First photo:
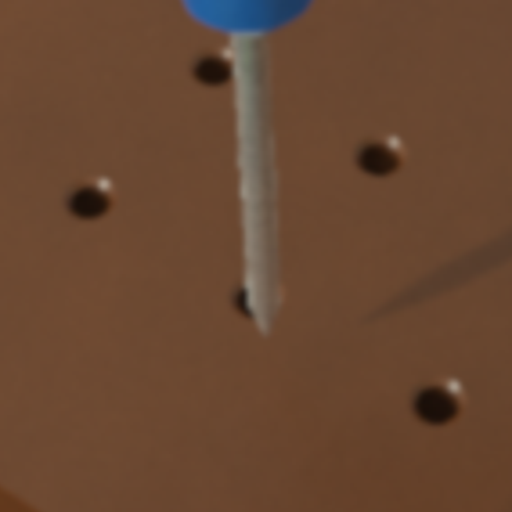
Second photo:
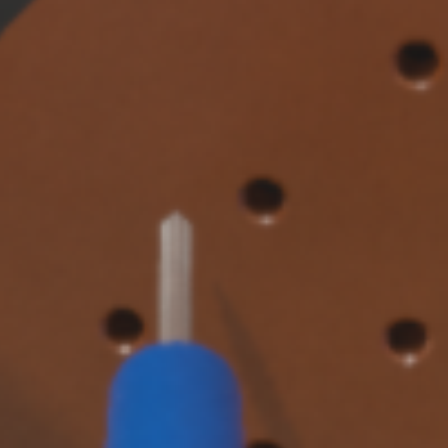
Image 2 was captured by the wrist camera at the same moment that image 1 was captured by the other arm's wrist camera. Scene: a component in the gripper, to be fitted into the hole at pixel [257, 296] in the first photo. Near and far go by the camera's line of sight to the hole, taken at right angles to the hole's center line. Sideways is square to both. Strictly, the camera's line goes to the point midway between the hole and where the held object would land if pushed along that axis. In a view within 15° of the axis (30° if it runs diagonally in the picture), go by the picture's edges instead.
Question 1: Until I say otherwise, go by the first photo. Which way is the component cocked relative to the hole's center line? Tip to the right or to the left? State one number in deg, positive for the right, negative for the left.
-1
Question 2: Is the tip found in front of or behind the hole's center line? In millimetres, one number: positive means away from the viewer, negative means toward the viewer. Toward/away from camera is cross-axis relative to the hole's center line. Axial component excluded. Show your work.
The first photo: tip at (266, 334), hole at (257, 296)
The second photo: tip at (176, 213), hole at (263, 200)
Let g be the gap along the axis, d the offset away from the first photo's camera, and s the offset to the right in the first photo
s ≈ 0.5 mm
In the first photo it looks -3.4 mm out along the axis: 0.57 g + 0.82 d = -3.4
In the second photo it looks -7.1 mm across the axis (right is positive): 0.97 d + 0.24 s = -7.1
Solving: g = 4.7 mm, d = -7.4 mm
So: -7.4
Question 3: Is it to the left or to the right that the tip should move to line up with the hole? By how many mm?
Left, 0.5 mm
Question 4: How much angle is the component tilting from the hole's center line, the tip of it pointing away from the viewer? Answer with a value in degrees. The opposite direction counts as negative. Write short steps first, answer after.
If it were straight, the component would be seen about 33° from end-on
It's seen about 43° from end-on
Its back end leans 43 - 33 = 10° away from the viewer, so its tip points toward the viewer
So: -10
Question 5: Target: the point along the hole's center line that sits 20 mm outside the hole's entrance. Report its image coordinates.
(246, 160)
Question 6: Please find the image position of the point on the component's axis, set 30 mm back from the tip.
(252, 69)
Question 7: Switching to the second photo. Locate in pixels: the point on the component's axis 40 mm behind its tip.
(175, 416)
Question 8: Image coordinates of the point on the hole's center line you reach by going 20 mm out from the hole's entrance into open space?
(233, 278)
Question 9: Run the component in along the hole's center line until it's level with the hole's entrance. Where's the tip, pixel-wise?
(184, 196)
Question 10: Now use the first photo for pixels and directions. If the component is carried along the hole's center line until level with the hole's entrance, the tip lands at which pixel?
(268, 363)
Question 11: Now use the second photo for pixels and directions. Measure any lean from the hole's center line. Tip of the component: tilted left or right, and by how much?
Left by 9°
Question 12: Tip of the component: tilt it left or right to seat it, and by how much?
Right by 9°
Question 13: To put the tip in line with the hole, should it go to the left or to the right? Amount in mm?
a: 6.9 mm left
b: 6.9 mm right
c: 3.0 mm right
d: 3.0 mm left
b
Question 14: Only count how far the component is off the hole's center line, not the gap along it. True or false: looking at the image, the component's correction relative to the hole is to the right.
True
